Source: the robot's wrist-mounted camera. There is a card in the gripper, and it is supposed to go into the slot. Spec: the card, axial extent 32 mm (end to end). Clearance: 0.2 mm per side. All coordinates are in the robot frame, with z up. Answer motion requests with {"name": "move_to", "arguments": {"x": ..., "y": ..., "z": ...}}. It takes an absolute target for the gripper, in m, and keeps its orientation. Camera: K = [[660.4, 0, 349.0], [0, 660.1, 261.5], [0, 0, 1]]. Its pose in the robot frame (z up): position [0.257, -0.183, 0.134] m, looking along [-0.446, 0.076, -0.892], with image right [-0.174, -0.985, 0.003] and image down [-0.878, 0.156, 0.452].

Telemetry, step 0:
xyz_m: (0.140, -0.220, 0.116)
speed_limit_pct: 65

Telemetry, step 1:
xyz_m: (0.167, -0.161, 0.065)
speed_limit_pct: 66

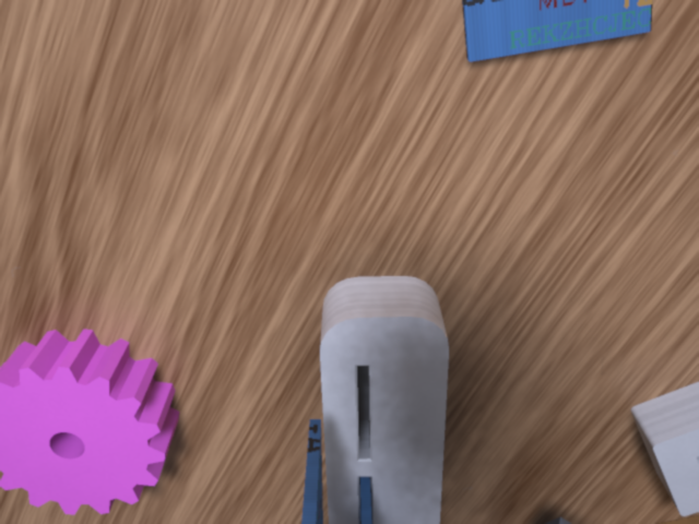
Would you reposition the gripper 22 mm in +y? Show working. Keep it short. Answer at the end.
Now at (0.167, -0.161, 0.065)
Move by (0.000, 0.022, 0.000)
x: 0.167 + 0.000 = 0.167
y: -0.161 + 0.022 = -0.139
z: 0.065 + 0.000 = 0.065
So: {"name": "move_to", "arguments": {"x": 0.167, "y": -0.139, "z": 0.065}}
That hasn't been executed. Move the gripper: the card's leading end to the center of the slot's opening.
{"name": "move_to", "arguments": {"x": 0.168, "y": -0.171, "z": 0.052}}
